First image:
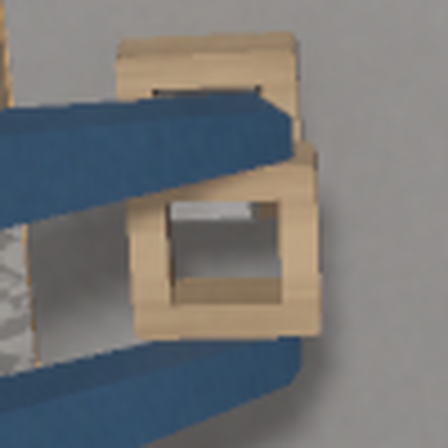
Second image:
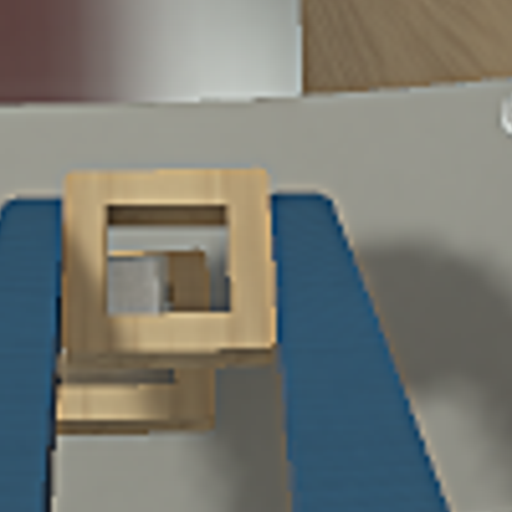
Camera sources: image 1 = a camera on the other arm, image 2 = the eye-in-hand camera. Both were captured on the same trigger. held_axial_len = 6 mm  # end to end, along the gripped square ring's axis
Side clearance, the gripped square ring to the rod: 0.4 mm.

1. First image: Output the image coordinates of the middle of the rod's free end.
[204, 179]
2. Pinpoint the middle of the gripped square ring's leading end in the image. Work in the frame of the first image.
[227, 227]
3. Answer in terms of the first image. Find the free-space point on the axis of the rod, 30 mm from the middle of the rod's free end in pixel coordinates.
[186, 310]
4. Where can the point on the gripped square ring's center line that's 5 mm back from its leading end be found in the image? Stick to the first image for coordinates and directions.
[224, 248]
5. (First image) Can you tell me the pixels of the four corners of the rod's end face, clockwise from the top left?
[158, 141], [245, 137], [250, 217], [165, 220]
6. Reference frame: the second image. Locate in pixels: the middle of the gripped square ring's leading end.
[168, 280]
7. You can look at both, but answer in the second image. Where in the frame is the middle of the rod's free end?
[110, 301]
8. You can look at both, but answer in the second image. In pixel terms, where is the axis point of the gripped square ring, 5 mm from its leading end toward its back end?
[167, 263]
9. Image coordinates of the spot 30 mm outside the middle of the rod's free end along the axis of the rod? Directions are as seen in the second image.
[97, 184]
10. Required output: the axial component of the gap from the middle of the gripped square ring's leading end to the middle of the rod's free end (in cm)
0.02 cm
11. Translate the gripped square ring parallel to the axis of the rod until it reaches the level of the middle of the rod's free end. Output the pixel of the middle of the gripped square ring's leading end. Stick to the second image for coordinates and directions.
[168, 281]
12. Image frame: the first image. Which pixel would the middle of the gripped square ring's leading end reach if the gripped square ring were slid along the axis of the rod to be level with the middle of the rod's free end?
[227, 226]
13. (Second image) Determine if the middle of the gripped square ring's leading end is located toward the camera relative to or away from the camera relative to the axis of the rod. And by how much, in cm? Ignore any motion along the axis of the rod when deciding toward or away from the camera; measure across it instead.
away, 0.17 cm
